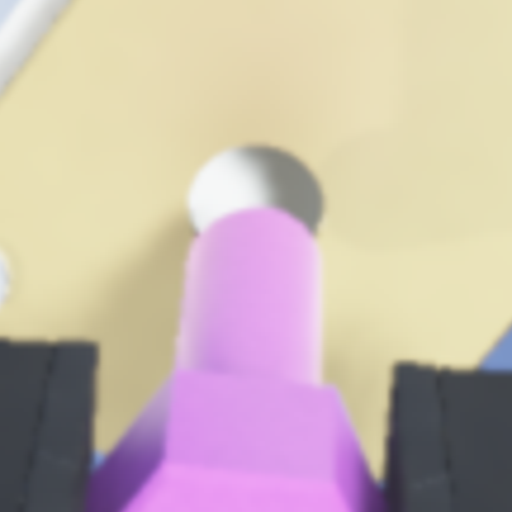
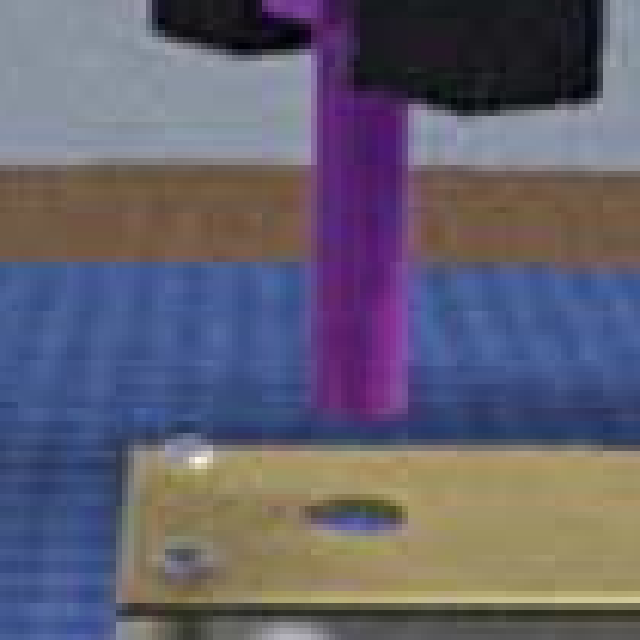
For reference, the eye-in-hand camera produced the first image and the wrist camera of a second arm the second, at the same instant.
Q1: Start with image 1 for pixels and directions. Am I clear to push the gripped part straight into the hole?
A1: Yes. It's lined up and straight, so slide it straight in.
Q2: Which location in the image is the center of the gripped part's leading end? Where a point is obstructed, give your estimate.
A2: [254, 269]
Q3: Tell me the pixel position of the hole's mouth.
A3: [257, 209]
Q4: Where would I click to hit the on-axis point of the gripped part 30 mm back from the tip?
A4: [241, 465]
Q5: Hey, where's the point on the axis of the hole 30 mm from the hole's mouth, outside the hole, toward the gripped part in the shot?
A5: [248, 384]
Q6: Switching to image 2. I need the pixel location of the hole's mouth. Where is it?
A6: [357, 514]
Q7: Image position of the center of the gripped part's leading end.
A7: [357, 402]
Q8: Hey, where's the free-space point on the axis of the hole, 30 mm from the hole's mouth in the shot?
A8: [365, 186]
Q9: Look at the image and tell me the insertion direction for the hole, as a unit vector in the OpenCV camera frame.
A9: [0.00, 0.88, 0.47]
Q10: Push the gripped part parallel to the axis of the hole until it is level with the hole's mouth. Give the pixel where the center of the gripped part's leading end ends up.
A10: [354, 514]
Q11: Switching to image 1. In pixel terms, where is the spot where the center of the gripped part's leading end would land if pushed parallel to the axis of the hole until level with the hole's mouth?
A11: [257, 213]
